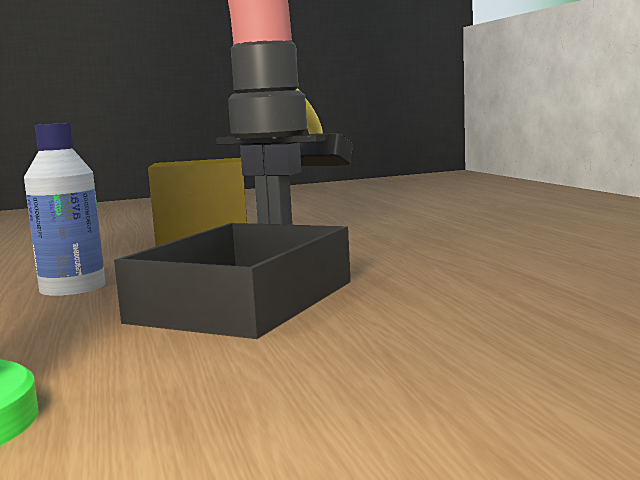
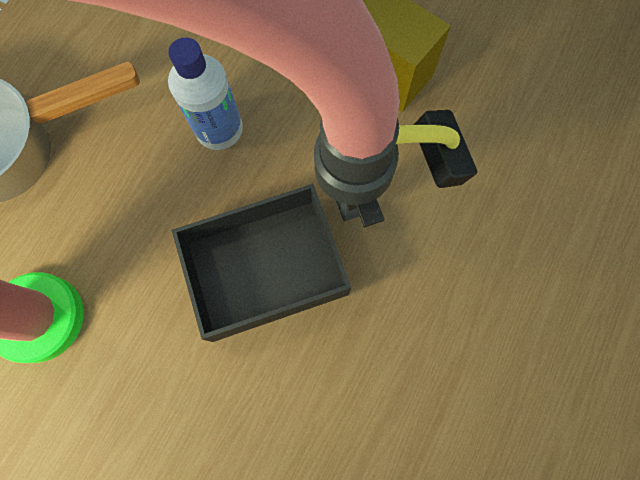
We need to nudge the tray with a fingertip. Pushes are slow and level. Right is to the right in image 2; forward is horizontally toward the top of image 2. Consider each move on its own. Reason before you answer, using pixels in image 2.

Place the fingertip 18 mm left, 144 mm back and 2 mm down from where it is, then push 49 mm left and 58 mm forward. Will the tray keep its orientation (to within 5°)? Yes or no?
Center of mass: [263, 264]
Path: [332, 348] to [283, 289]
The line of the push goes through the center of mass.
That leaves almost no lever to turn it.
Answer: Yes

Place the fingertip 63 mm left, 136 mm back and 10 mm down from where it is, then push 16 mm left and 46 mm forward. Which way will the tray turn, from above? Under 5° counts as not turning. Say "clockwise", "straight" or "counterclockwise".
Center of mass: [263, 264]
Path: [287, 340] to [272, 294]
Looking along the push, its line passes 1 mm left of the center of mass.
That leaves almost no lever to turn it.
Answer: straight

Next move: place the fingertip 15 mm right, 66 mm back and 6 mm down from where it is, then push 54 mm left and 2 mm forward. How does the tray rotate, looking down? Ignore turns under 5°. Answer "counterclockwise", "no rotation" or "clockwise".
Center of mass: [263, 264]
Path: [364, 271] to [311, 268]
Looking along the push, its line passes 1 mm left of the center of mass.
That leaves almost no lever to turn it.
Answer: no rotation

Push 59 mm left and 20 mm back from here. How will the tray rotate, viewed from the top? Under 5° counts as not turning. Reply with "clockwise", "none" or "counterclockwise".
Center of mass: [263, 264]
Path: [348, 208] to [292, 227]
Looking along the push, its line passes 29 mm right of the center of mass.
Pushing on the right turns it counterclockwise.
Answer: counterclockwise

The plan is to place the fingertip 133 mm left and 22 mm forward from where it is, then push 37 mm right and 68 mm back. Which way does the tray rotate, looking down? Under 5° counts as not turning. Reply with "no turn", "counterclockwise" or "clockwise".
Center of mass: [263, 264]
Path: [224, 189] to [256, 251]
The line of the push goes through the center of mass.
That leaves almost no lever to turn it.
Answer: no turn
